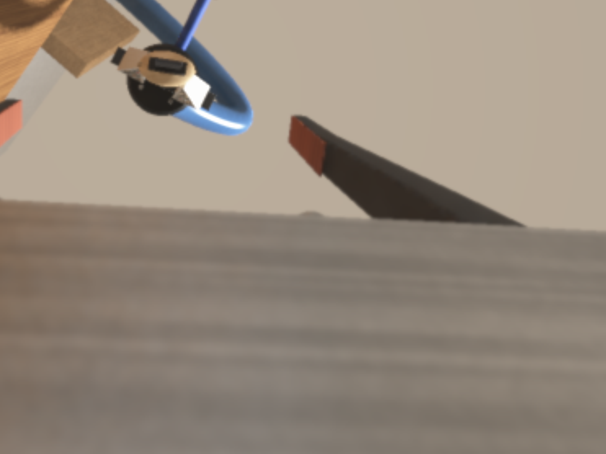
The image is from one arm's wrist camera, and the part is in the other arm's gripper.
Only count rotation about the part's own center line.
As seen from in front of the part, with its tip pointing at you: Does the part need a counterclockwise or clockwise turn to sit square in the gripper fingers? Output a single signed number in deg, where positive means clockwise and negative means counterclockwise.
17
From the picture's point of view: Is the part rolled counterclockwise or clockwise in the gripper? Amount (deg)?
17° counterclockwise
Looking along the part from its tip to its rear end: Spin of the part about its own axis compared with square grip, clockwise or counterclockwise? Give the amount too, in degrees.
17° counterclockwise
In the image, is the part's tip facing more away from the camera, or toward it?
Toward
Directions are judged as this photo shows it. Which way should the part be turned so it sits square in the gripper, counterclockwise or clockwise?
Clockwise
